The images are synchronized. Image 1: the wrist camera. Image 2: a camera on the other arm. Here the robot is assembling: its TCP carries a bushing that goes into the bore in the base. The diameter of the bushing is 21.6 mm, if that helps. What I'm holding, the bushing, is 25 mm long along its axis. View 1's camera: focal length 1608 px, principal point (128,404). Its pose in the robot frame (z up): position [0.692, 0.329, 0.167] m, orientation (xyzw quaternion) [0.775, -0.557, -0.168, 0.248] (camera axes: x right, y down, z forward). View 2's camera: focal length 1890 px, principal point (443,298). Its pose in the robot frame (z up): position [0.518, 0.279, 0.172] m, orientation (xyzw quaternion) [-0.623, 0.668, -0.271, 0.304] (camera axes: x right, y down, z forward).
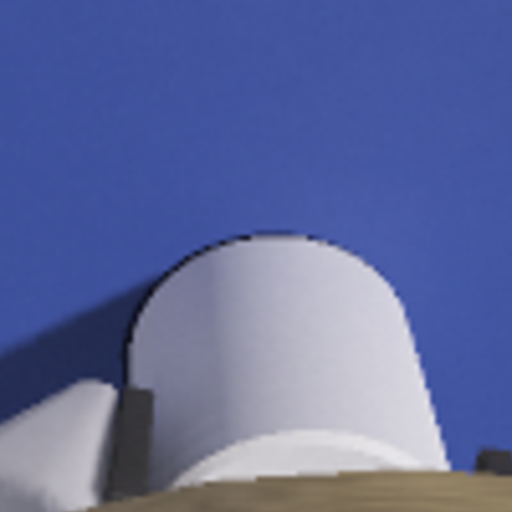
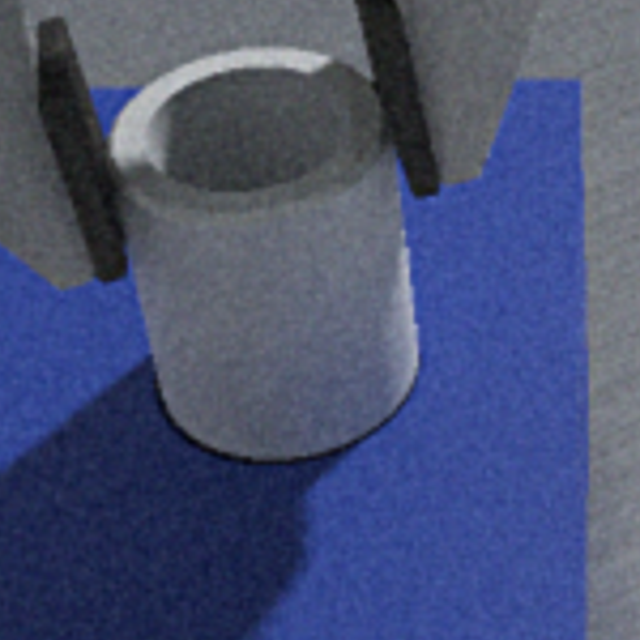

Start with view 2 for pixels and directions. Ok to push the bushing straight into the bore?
Yes. It's lined up and straight, so push it straight in.
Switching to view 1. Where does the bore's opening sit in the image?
(265,360)
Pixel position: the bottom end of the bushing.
(269,359)
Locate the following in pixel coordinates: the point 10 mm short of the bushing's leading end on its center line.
(281,436)
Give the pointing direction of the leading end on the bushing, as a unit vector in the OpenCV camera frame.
[-0.01, -0.57, 0.82]
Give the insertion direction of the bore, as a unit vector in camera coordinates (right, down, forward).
[-0.02, -0.57, 0.82]
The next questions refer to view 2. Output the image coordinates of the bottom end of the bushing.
(289,363)
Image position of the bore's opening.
(286,367)
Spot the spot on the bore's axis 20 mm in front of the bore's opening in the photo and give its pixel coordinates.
(254,180)
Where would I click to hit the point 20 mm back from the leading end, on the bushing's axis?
(256,176)
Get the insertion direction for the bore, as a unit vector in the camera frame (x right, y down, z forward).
[0.07, 0.74, 0.67]
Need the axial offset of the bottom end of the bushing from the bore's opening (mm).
0.2 mm
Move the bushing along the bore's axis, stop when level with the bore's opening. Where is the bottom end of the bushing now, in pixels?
(289,365)
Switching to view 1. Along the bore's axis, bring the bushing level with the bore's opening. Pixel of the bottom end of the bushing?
(269,358)
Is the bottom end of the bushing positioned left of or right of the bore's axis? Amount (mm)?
right, 0.3 mm
